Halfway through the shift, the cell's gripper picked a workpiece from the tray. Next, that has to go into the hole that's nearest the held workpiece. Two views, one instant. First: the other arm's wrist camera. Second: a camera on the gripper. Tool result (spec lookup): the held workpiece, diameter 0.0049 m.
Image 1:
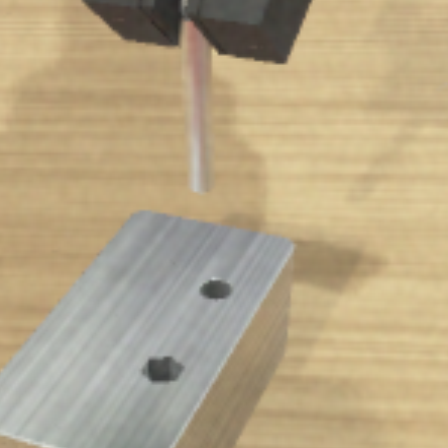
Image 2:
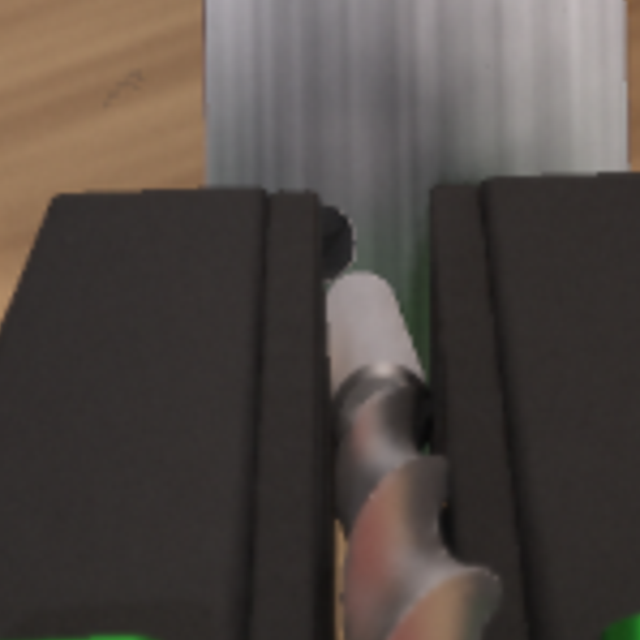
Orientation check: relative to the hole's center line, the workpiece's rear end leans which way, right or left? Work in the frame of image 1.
left
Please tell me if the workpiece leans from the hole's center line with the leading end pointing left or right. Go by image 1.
right
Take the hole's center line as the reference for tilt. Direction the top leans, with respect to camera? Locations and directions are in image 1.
Toward the camera.
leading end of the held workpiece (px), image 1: (201, 186)
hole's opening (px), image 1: (216, 289)
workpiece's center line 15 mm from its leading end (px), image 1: (198, 109)
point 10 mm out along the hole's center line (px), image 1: (217, 243)
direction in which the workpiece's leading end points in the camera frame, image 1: [0.11, 0.68, 0.72]
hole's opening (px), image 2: (317, 243)
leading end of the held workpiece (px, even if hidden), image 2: (360, 307)
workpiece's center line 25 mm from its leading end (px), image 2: (376, 386)
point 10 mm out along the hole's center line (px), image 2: (315, 272)
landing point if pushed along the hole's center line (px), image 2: (355, 241)
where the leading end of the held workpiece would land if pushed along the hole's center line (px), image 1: (200, 286)
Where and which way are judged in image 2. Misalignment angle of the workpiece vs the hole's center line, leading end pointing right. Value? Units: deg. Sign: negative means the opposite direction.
-1
